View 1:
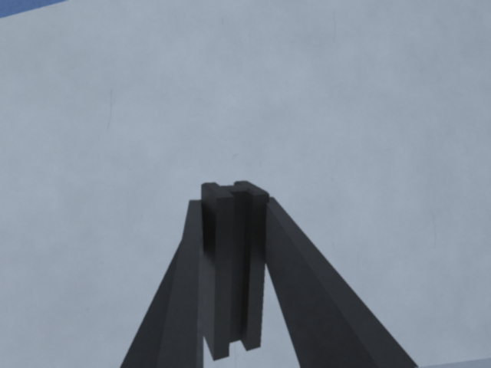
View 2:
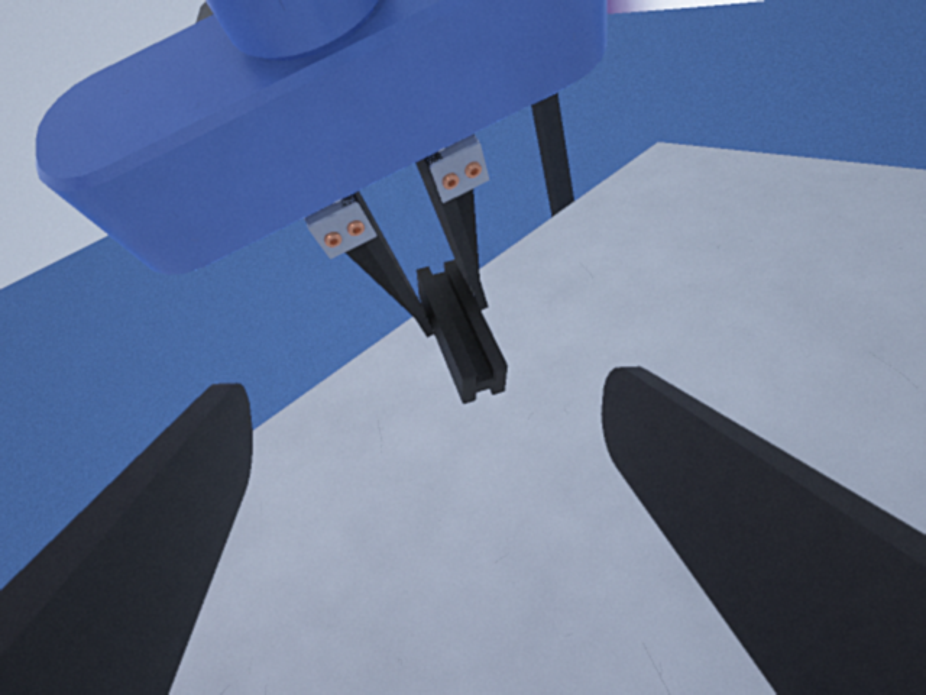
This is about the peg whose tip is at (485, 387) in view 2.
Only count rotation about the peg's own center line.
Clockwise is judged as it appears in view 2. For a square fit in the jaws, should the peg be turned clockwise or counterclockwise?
Counterclockwise

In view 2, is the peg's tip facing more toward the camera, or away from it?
Toward

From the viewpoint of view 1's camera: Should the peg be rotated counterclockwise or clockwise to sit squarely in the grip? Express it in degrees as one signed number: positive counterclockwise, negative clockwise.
-15

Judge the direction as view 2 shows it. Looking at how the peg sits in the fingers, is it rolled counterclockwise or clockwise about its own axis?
Clockwise
